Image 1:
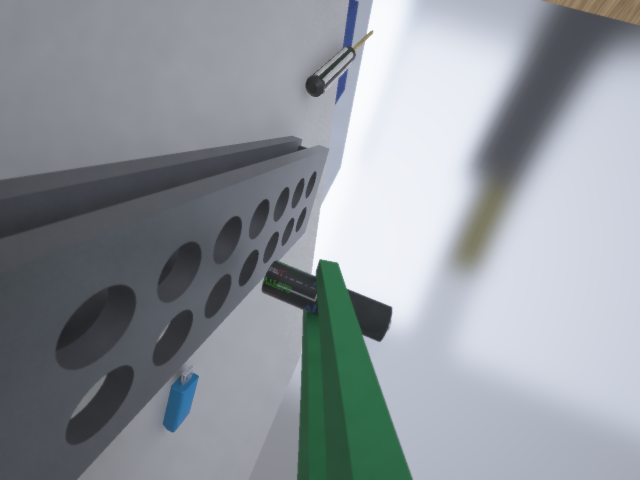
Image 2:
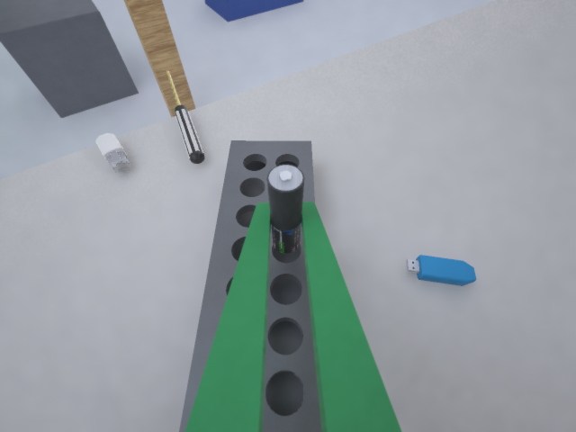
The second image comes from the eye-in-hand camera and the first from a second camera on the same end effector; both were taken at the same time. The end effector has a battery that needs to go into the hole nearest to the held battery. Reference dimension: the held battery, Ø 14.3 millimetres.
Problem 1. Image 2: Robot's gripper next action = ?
It's lined up and straight, so guide it straight in.

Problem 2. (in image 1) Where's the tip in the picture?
(269, 276)

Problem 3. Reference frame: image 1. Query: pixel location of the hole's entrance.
(249, 267)

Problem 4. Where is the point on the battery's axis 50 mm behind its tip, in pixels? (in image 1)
(386, 324)

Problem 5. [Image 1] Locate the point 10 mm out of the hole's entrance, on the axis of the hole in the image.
(271, 277)

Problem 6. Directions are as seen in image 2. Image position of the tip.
(286, 241)

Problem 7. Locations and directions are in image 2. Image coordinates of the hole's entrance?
(286, 249)

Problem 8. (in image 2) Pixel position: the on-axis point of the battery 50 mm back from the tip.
(285, 177)

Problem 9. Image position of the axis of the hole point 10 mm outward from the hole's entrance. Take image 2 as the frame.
(286, 240)

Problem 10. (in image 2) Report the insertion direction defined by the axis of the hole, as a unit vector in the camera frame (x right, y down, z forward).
[0.00, 0.56, 0.83]

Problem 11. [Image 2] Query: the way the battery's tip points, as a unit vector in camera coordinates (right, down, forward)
[0.00, 0.56, 0.83]

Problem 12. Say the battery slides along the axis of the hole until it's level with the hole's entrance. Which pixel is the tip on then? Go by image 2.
(286, 249)

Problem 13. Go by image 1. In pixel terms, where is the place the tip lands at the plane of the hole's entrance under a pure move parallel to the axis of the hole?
(249, 267)
